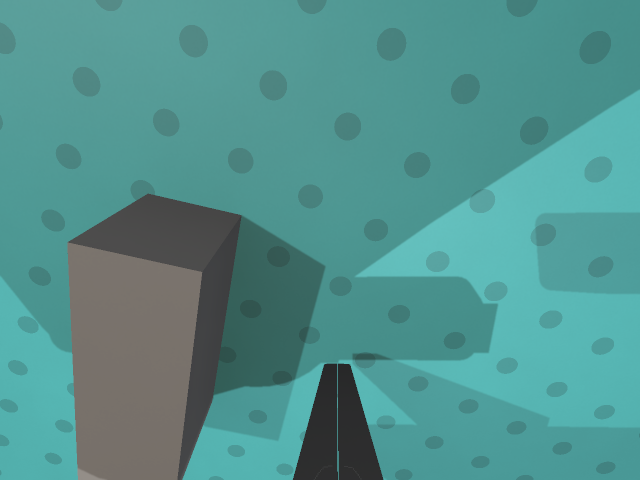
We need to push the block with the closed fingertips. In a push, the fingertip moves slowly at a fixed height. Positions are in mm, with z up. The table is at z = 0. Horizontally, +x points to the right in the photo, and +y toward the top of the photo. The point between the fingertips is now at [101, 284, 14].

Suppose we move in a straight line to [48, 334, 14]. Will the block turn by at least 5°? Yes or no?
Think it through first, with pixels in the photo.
The push goes from [337, 367] to [172, 239].
In the photo, it goes mostly left.
The center of mass is at [161, 345]. Projected to the push's height, it's at [169, 333].
The push's line passes above the center of mass.
Pushing left, above the center of mass, turns it counterclockwise.
Answer: Yes

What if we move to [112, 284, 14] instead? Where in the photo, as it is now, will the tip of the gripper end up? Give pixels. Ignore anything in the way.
[367, 368]

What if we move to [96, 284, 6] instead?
[322, 352]

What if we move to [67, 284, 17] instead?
[243, 370]

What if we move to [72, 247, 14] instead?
[262, 437]

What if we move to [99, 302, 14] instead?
[332, 327]

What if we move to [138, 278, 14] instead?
[437, 383]
